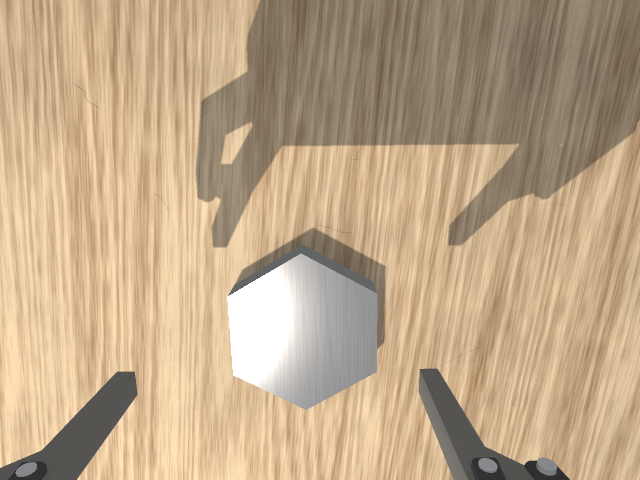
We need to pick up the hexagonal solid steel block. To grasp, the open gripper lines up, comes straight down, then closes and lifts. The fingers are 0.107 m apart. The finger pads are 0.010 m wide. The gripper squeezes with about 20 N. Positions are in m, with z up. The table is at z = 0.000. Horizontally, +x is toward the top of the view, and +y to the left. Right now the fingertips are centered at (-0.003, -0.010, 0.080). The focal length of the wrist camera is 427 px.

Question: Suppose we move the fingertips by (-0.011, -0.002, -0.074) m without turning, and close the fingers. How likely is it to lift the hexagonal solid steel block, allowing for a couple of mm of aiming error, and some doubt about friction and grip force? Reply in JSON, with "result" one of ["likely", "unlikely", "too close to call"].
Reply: {"result": "too close to call"}
